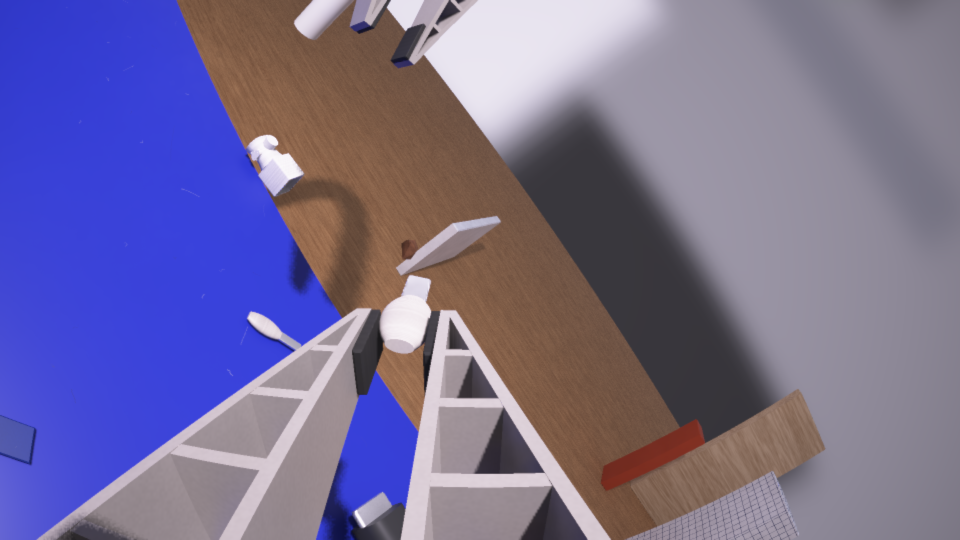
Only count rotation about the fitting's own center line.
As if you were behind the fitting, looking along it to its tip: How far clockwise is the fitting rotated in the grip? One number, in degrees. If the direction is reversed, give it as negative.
12
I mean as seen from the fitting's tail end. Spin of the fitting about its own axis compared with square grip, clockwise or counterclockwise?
clockwise
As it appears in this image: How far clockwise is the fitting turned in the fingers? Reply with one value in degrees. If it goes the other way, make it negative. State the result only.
12
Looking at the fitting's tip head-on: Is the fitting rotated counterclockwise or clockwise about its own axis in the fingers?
counterclockwise
